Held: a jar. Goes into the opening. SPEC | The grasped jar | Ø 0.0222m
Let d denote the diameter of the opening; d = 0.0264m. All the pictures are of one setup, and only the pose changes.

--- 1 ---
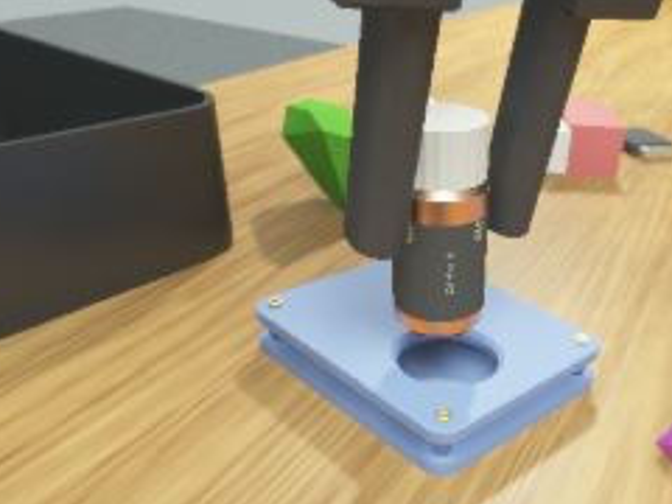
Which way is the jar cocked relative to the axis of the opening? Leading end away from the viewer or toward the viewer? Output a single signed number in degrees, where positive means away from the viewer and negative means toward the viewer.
1

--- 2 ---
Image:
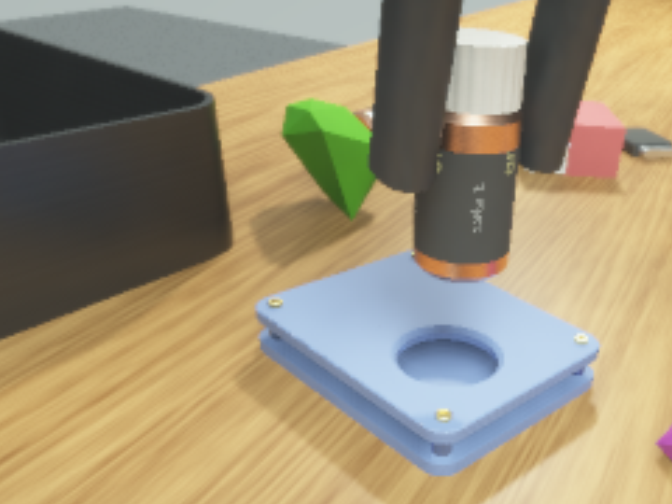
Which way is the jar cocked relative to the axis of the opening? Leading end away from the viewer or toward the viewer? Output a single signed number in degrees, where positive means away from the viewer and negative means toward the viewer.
-1
